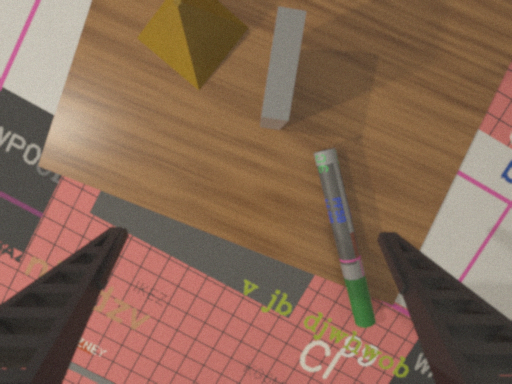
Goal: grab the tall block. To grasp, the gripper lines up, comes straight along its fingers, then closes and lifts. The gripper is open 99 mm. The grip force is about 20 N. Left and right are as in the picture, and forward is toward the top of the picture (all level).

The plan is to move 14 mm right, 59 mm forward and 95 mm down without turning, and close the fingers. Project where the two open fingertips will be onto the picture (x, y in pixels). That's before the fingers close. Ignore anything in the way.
(201, 111) and (347, 114)

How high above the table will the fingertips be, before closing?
25 mm

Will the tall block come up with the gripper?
Yes
